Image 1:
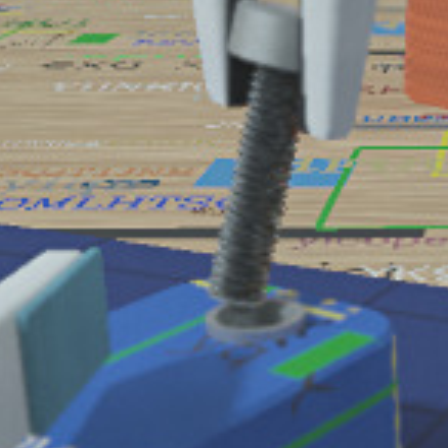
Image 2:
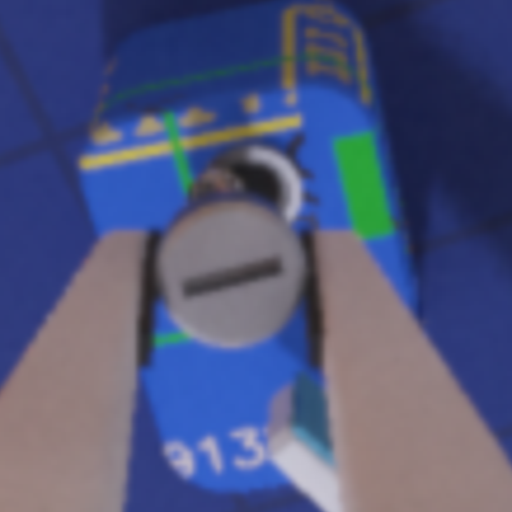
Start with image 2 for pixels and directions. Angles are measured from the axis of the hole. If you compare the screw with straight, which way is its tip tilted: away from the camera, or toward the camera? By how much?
Away from the camera, 16 degrees
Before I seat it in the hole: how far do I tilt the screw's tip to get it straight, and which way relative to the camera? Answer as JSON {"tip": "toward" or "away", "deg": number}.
{"tip": "toward", "deg": 16}
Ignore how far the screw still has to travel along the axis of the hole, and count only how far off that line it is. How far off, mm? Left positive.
4.2 mm
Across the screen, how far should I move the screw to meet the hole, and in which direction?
4.2 mm to the right
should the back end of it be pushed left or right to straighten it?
left
